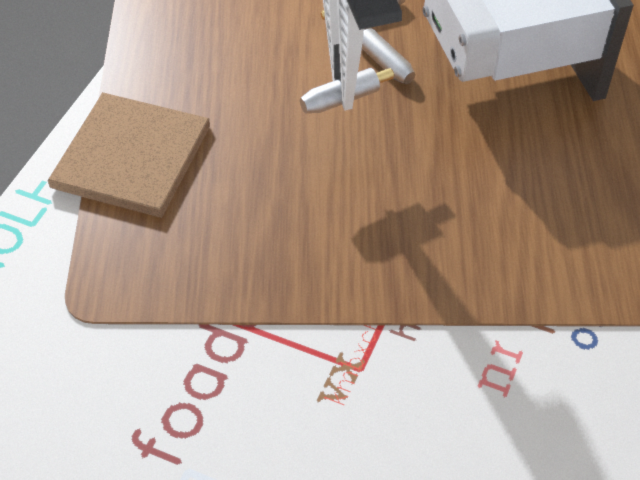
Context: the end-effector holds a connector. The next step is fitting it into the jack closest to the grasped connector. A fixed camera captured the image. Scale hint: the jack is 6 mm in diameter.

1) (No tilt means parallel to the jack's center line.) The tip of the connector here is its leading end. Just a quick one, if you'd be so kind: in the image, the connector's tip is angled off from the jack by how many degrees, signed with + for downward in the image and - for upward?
-8°

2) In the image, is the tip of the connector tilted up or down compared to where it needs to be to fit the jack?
up

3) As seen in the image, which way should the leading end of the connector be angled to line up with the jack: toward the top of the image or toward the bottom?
bottom

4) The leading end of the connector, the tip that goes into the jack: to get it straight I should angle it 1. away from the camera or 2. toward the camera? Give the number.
2

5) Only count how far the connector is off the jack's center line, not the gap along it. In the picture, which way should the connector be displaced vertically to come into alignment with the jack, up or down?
Up

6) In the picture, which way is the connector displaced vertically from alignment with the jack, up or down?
Down

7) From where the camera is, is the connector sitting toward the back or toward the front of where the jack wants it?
front

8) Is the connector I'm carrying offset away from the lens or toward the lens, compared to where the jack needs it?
It's offset toward the lens.
